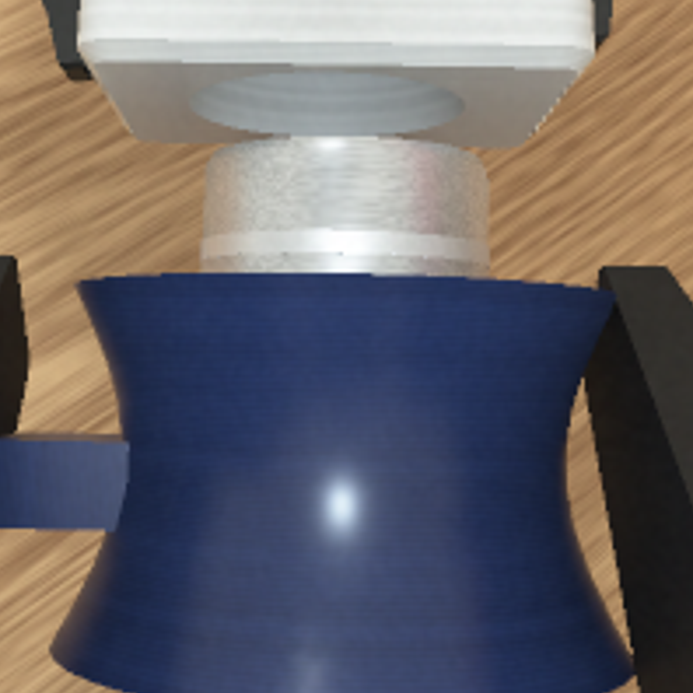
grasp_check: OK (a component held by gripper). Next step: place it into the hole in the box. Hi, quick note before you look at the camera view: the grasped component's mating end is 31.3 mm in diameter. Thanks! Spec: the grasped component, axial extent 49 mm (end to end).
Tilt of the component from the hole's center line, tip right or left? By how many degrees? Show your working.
Tip at (345, 159)
30 mm back along its center line: (342, 443)
If it were straight, that would be at (343, 443)
The difference has a component of 1.4 px left
At about 9.55 px/mm, that's 1.4 / 9.55 = 0.1 mm
Its rear end leans asin(0.1 / 30) = 0° that way
=> 0°
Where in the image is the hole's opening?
(326, 107)
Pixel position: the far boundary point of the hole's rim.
(327, 137)
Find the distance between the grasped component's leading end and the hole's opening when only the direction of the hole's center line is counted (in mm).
6.5 mm
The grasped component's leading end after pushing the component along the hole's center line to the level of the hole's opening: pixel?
(345, 102)
